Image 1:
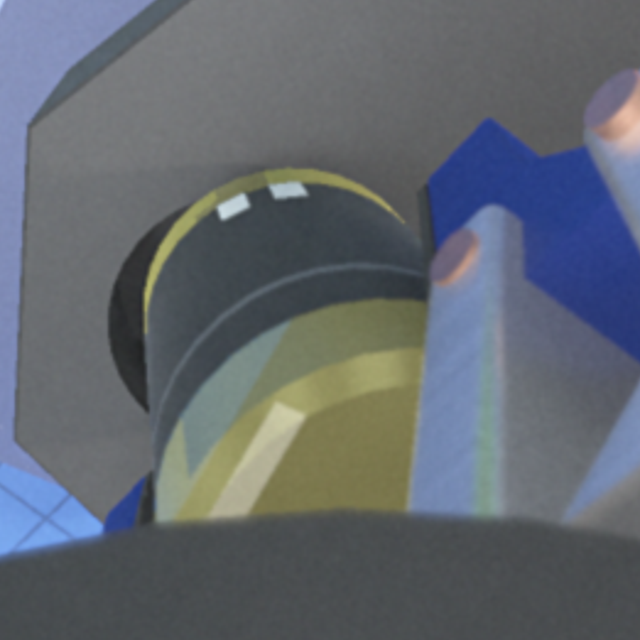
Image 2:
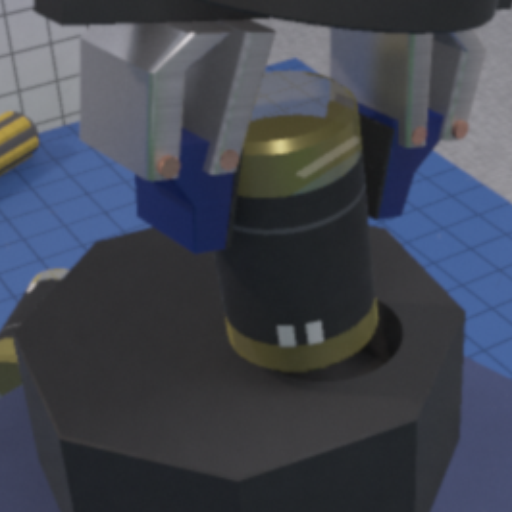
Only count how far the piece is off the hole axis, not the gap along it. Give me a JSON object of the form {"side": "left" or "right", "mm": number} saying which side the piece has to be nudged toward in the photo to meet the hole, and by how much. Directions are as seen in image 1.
{"side": "left", "mm": 5.4}

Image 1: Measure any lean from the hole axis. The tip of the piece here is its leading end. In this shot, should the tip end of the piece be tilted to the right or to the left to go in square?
It should be tilted to the right.

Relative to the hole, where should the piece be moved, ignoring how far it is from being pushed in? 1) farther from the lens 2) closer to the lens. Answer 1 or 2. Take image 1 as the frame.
1

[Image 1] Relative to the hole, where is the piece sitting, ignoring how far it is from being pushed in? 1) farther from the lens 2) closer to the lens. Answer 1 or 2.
2
